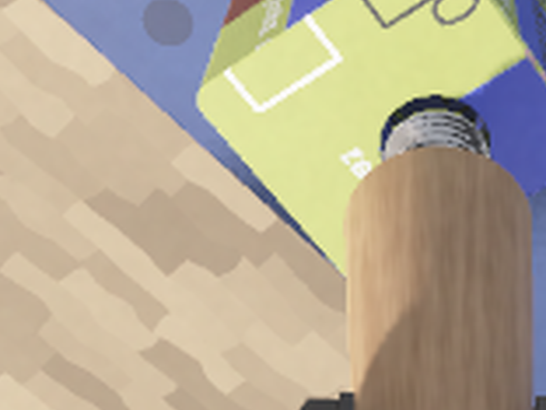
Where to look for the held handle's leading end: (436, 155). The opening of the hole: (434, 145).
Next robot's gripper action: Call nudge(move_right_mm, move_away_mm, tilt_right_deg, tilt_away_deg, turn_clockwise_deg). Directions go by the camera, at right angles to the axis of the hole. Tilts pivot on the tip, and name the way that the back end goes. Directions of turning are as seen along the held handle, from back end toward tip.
nudge(-0.2, -0.1, 0, 0, 0)
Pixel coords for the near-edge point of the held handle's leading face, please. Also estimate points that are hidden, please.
(435, 111)
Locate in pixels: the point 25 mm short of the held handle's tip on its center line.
(438, 247)
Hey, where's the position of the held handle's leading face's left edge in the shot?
(387, 156)
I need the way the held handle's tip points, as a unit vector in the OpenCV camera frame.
[0.00, -0.52, 0.85]
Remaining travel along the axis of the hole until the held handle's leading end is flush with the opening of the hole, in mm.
3 mm
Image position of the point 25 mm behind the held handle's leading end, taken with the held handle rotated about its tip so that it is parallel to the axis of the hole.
(437, 248)
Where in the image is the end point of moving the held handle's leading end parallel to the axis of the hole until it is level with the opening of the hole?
(435, 146)
